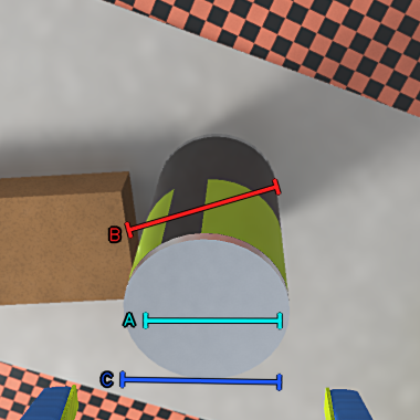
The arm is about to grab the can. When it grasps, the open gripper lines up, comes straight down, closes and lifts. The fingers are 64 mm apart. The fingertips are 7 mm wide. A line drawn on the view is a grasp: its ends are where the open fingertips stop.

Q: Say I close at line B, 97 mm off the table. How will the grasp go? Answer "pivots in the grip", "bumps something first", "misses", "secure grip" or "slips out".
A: slips out
